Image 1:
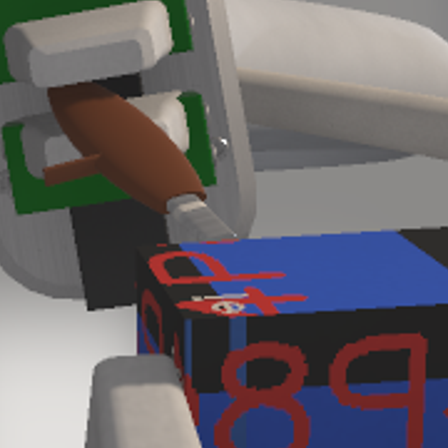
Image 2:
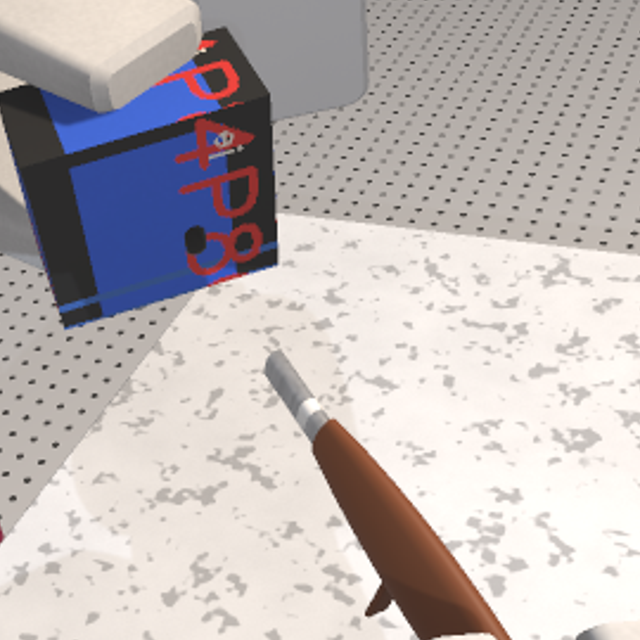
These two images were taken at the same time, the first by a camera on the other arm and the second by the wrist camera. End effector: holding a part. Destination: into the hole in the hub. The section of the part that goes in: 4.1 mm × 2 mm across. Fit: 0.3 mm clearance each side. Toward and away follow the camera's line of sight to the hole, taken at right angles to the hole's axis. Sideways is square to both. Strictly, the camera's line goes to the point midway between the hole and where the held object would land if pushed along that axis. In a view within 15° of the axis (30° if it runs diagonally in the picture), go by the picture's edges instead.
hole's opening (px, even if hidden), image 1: (234, 356)
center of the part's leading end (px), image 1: (220, 242)
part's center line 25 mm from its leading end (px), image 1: (133, 154)
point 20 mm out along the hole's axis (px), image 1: (175, 275)
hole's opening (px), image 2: (195, 240)
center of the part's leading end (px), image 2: (272, 362)
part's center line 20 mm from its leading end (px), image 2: (378, 515)
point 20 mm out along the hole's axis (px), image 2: (248, 347)
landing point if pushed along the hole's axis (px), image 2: (188, 194)
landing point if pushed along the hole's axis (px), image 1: (320, 353)

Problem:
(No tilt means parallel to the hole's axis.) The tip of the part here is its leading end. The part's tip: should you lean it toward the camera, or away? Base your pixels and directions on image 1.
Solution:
toward

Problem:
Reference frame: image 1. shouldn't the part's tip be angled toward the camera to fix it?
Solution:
yes

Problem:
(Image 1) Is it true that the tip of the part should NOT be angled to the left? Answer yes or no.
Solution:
no

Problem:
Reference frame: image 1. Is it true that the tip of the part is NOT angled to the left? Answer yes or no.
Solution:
yes

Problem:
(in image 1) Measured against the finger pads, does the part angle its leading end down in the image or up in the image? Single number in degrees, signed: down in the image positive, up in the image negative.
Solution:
22

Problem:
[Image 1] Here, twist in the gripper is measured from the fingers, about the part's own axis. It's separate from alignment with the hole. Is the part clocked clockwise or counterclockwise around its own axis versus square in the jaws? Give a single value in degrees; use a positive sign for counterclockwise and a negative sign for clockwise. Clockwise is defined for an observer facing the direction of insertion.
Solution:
-4
